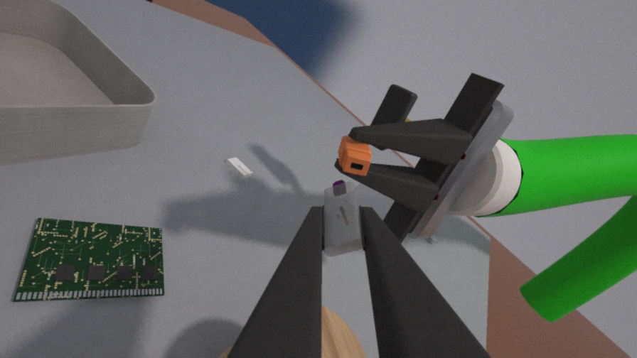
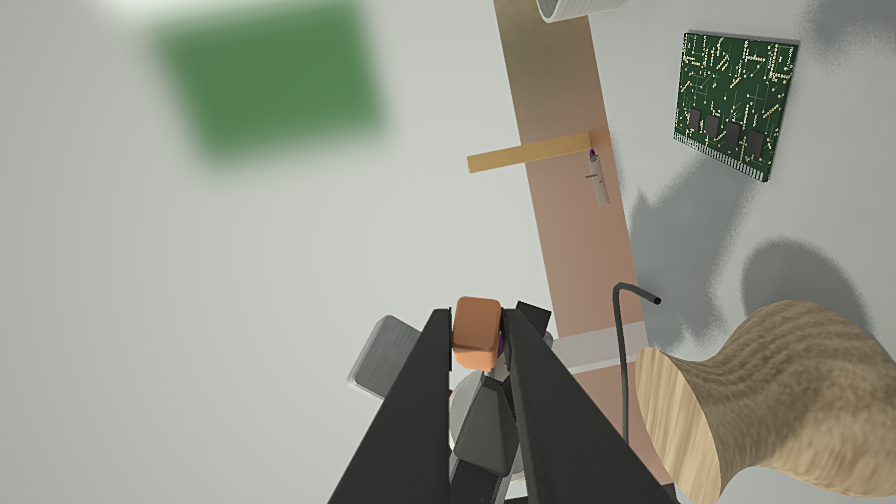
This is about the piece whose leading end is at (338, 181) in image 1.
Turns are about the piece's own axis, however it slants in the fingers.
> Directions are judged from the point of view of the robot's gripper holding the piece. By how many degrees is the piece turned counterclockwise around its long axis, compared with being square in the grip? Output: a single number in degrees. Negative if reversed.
20

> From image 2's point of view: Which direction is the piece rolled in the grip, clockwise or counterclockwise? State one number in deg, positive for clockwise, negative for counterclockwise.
20

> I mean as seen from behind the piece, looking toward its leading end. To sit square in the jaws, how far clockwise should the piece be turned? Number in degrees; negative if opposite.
20
